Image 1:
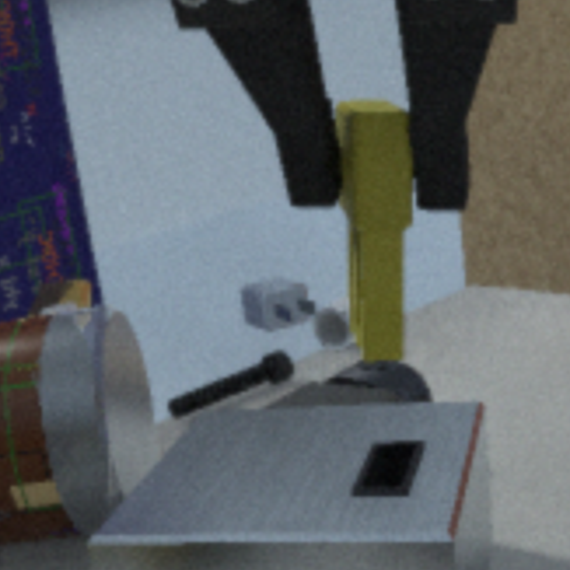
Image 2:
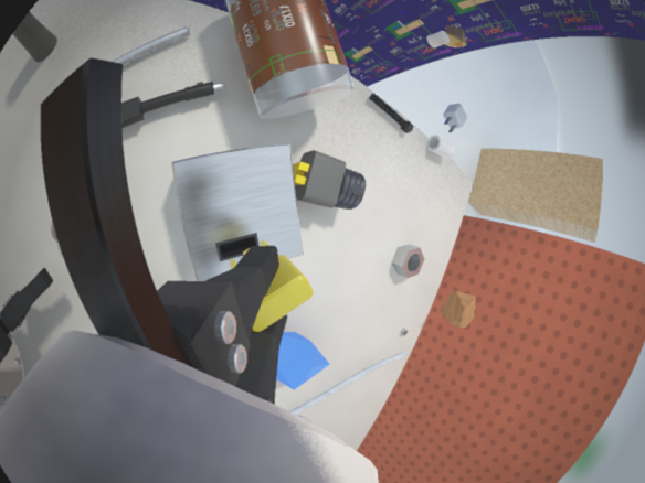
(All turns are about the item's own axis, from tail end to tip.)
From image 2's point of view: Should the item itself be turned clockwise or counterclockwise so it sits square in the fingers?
Clockwise
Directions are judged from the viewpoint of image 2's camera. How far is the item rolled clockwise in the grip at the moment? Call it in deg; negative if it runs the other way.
-20
